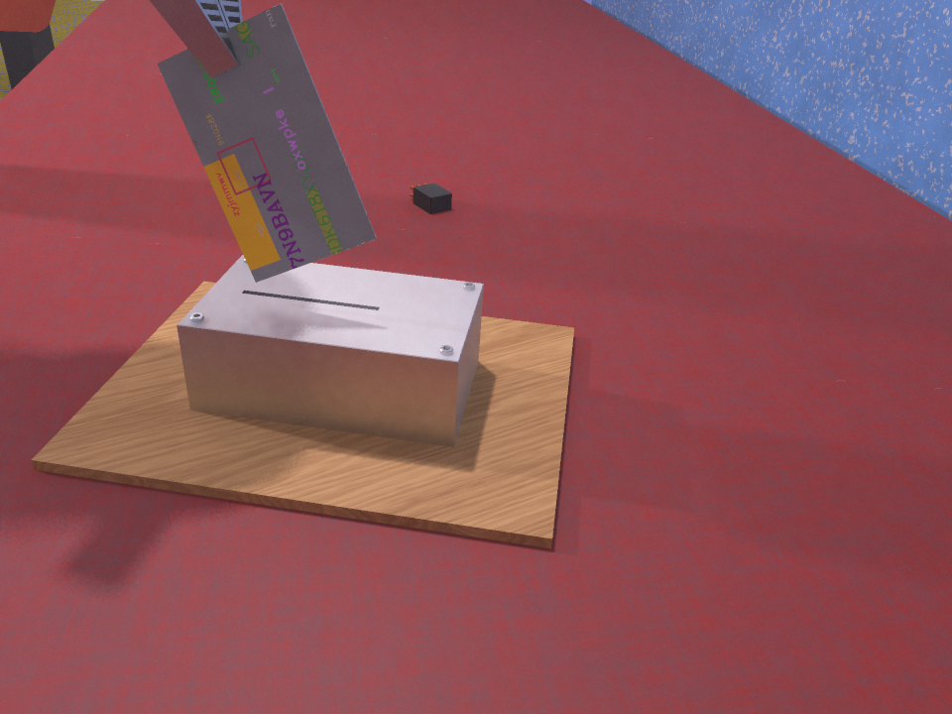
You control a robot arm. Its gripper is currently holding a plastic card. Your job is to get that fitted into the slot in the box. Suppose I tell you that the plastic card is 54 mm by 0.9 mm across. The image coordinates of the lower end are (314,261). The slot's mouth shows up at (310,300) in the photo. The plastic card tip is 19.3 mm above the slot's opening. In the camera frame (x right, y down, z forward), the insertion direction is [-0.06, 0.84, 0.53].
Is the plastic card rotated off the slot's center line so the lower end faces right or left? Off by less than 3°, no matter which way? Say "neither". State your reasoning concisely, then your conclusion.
Lower end at (314,261)
50 mm back along its center line: (259,133)
If it were straight, that would be at (307,130)
The difference has a component of 49.4 px left
At about 2.89 px/mm, that's 49.4 / 2.89 = 17.1 mm
Its back end leans asin(17.1 / 50) = 20° that way, so its lower end points right
Answer: Right
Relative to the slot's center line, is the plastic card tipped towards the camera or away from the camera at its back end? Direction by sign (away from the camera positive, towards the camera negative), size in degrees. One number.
22
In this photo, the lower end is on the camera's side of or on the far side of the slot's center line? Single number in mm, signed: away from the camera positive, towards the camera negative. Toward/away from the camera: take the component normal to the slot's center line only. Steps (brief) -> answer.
Lower end at (314,261), slot at (310,300)
Gap along the axis ≈ 19.3 mm
Pushed straight in, it lands at (317,306)
Its miss has a component of 6.1 px towards the camera
Scale that way ≈ 1.22 px/mm
Offset = 6.1 / 1.22 = 5.0 mm
Answer: -5.0
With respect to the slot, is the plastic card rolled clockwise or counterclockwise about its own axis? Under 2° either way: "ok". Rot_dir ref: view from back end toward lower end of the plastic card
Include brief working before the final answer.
Across its lower end, its midline runs from (259,281) to (373,240)
Matched to the slot, that would run from (257,282) to (374,239)
So it's rolled about 3° clockwise
Answer: Clockwise
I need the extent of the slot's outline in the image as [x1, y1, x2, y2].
[241, 290, 379, 310]
